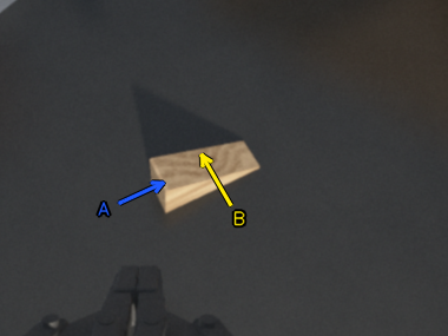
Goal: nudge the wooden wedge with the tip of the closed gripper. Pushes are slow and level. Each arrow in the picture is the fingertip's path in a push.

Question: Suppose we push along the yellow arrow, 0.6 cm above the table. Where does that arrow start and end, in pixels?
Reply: From (230, 204) to (202, 155)

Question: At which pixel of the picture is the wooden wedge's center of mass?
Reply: (193, 174)

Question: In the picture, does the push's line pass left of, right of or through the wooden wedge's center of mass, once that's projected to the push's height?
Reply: Right of it

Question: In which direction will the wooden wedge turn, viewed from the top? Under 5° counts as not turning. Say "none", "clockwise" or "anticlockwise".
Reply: anticlockwise
